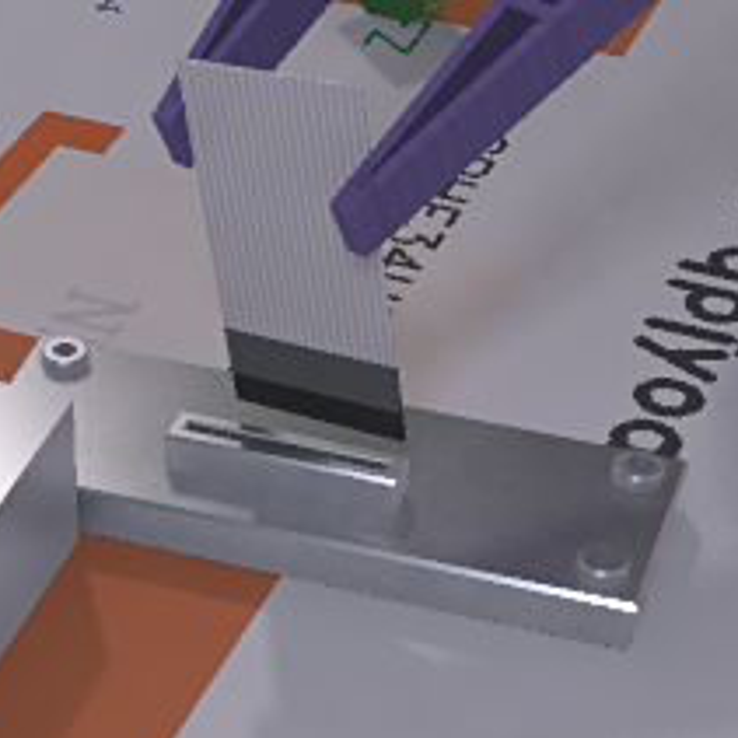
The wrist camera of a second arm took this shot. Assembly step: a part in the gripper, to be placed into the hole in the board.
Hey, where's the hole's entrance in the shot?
(285, 445)
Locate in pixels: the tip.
(319, 418)
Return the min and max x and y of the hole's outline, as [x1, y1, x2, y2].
[184, 421, 389, 469]
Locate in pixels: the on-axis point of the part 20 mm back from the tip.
(296, 269)
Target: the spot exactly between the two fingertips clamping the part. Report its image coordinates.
(256, 186)
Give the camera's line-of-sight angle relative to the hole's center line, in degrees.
54
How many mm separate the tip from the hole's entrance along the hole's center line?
3.7 mm
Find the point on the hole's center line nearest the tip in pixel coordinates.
(287, 419)
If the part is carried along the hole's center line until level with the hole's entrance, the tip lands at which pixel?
(318, 444)
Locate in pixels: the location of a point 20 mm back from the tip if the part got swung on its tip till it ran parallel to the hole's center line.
(328, 271)
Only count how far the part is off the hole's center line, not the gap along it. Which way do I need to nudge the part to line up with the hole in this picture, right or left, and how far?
Left, 3.9 mm
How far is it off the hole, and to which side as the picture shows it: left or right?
3.9 mm to the right
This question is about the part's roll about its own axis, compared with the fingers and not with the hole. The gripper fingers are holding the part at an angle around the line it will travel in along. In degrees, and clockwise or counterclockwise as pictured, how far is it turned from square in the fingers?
8 degrees, counterclockwise
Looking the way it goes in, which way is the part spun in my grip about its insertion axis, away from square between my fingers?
Counterclockwise
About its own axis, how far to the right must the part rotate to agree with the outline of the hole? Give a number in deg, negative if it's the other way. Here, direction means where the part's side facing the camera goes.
18
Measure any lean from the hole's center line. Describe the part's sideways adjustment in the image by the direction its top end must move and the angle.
Right, 10°
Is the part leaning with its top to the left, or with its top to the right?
Top to the left
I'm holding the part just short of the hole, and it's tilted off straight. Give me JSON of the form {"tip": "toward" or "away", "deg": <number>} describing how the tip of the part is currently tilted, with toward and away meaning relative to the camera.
{"tip": "toward", "deg": 2}
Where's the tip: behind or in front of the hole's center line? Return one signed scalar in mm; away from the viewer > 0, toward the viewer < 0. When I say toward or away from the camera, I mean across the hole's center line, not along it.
0.4
